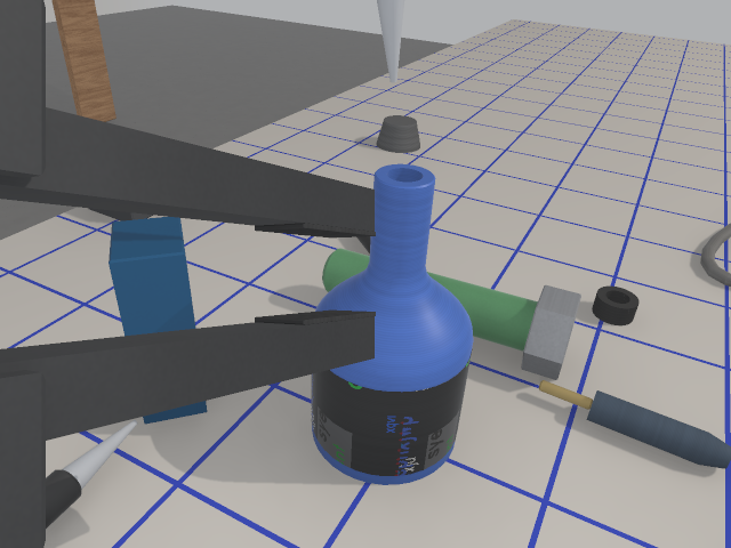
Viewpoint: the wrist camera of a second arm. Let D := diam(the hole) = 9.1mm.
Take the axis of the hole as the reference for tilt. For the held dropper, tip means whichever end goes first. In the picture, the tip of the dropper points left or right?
right
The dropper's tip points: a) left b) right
b
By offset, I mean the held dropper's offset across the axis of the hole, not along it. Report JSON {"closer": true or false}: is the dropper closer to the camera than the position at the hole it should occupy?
{"closer": false}
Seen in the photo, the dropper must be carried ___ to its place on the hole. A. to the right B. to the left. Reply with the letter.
A
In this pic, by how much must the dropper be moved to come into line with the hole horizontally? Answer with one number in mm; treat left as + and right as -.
-4.6 mm
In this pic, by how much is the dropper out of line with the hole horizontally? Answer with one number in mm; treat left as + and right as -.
+4.6 mm
